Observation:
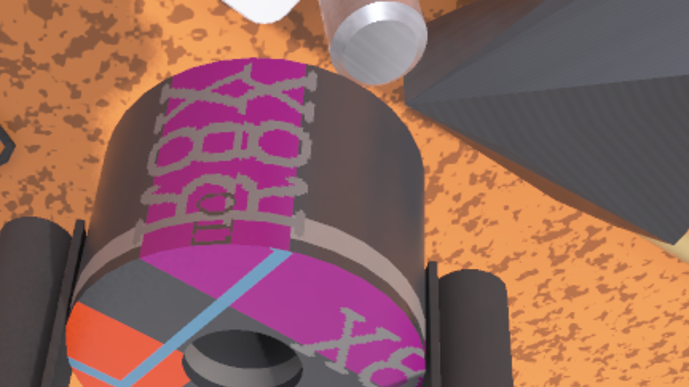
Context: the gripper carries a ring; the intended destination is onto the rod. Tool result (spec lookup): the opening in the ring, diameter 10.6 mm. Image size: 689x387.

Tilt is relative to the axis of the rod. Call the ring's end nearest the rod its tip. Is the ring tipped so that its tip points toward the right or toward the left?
Its tip points toward the right.
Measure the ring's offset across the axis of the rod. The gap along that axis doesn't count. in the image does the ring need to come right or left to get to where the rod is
right
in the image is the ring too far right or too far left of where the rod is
too far left
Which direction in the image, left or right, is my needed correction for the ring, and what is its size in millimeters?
Right, 13.3 mm
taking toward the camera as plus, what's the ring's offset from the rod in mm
-7.3 mm
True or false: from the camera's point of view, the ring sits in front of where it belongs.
False
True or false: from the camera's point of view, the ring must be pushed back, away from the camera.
False
